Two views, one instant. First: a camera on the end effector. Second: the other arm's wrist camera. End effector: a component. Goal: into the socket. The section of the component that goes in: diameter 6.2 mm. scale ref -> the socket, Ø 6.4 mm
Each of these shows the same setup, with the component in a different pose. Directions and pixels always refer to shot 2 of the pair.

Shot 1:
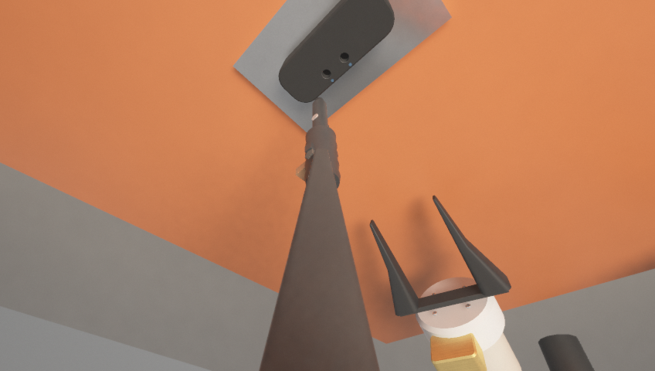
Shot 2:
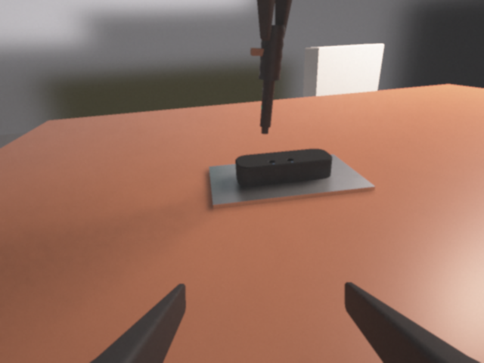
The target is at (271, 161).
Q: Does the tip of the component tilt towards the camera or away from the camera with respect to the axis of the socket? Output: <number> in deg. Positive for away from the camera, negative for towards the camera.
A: 3
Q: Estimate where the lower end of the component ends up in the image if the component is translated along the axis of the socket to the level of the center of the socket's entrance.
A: (265, 163)

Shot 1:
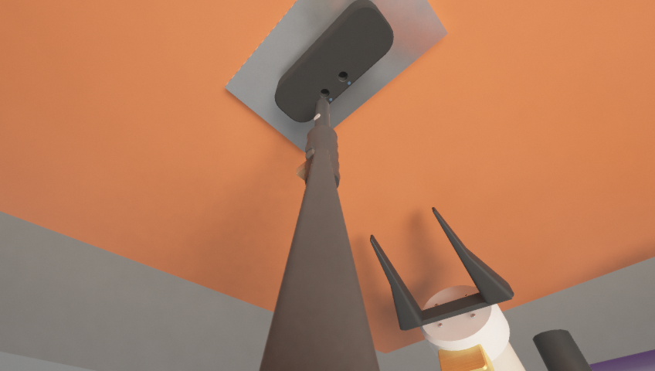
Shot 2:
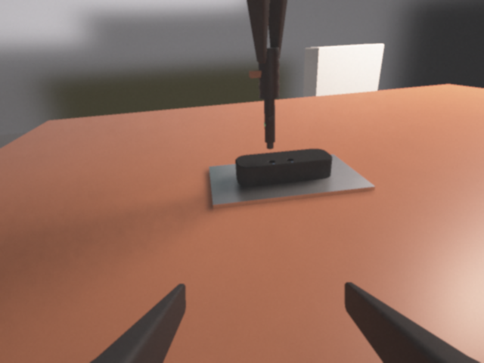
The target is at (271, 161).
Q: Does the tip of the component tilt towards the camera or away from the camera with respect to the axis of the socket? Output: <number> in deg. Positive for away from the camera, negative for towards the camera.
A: 1
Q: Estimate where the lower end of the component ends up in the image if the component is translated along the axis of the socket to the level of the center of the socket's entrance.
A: (270, 161)

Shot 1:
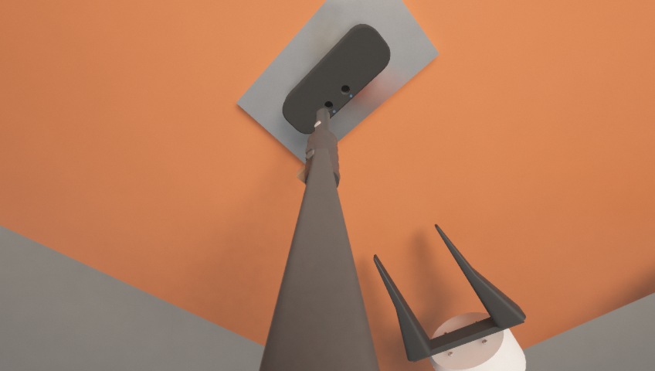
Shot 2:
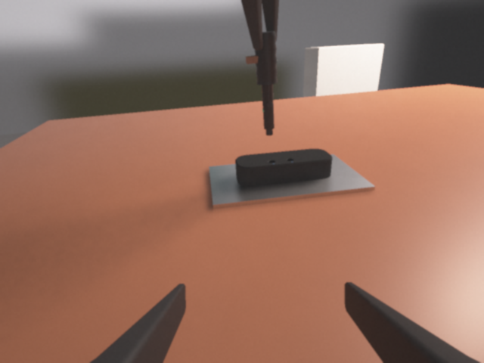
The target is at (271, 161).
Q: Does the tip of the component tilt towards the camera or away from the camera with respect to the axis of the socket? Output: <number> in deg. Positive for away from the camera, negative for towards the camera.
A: 4
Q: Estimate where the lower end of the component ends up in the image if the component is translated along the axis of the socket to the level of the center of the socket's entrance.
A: (269, 159)

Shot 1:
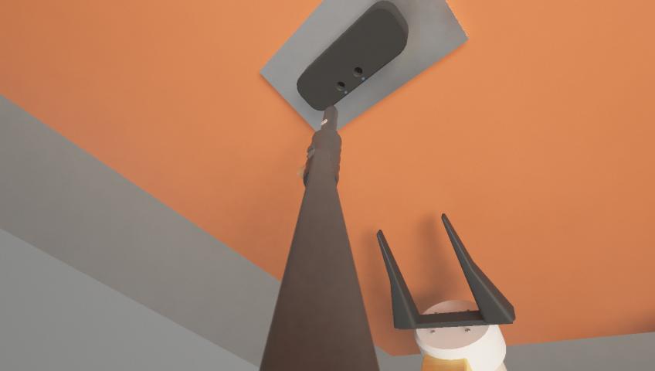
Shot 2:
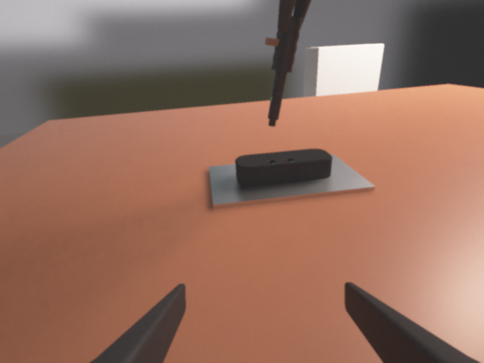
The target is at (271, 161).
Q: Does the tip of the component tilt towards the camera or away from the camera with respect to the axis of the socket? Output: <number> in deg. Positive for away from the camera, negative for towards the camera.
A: 1
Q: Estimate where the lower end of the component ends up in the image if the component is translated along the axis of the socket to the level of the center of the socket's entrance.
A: (271, 162)

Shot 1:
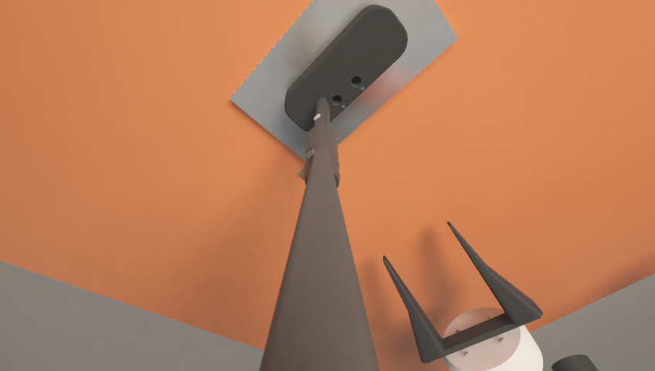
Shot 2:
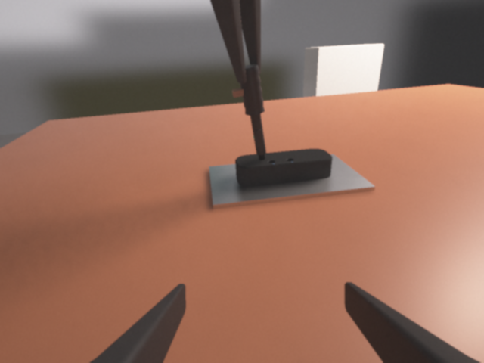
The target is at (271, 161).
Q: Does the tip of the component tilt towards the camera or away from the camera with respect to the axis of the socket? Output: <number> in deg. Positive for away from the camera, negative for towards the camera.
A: 5
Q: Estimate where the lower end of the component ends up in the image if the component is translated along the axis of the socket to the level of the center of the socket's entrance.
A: (262, 159)
